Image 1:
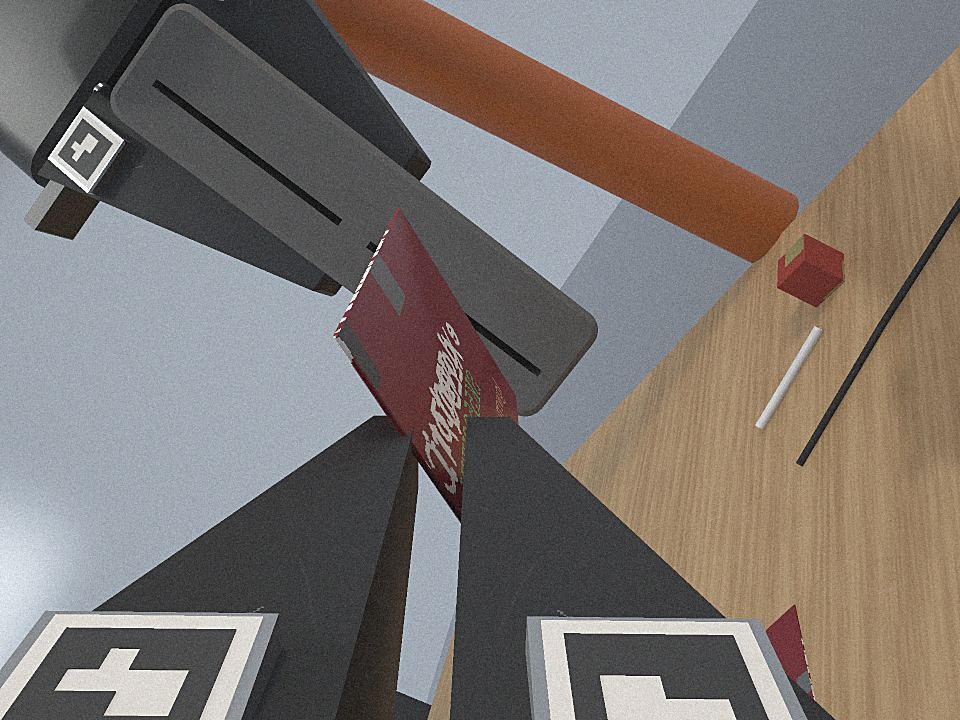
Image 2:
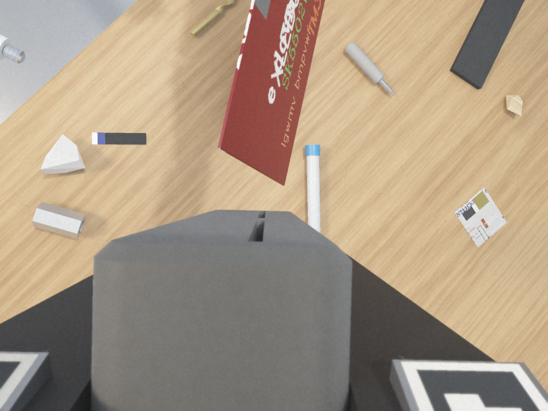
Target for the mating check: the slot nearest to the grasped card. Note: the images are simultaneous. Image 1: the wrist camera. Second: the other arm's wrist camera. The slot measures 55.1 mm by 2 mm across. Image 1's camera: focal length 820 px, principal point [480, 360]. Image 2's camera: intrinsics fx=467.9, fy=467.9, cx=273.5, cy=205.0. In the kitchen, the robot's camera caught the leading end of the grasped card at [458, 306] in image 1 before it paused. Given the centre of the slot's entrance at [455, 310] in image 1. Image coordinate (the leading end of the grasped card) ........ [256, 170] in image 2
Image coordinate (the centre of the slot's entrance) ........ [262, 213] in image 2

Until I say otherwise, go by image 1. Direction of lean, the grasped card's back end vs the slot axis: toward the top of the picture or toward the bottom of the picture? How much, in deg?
down, 12 deg
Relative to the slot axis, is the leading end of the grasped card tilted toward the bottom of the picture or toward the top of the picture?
up
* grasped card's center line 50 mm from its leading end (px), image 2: [288, 25]
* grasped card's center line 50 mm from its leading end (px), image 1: [451, 390]
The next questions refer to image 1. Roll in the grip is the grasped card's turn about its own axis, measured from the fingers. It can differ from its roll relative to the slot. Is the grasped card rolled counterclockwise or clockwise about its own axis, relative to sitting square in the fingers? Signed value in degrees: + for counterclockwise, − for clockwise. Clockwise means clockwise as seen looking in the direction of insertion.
+31
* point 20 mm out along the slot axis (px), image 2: [263, 153]
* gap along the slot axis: 14.3 mm
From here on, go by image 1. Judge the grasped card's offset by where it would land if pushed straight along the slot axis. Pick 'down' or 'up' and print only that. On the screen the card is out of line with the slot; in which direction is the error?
up
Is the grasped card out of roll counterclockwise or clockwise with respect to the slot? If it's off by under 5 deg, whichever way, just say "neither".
clockwise
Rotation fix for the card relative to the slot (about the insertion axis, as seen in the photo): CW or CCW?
CCW
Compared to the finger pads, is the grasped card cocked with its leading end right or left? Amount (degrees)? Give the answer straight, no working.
0 deg
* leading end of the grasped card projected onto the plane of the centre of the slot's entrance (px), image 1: [458, 301]
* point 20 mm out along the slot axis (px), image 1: [456, 319]
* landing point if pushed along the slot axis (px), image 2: [255, 213]
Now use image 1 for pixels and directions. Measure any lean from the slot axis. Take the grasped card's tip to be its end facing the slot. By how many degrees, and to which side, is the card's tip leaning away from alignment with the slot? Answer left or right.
2 degrees, right
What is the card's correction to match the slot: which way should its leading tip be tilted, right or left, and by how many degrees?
Left, 2 degrees
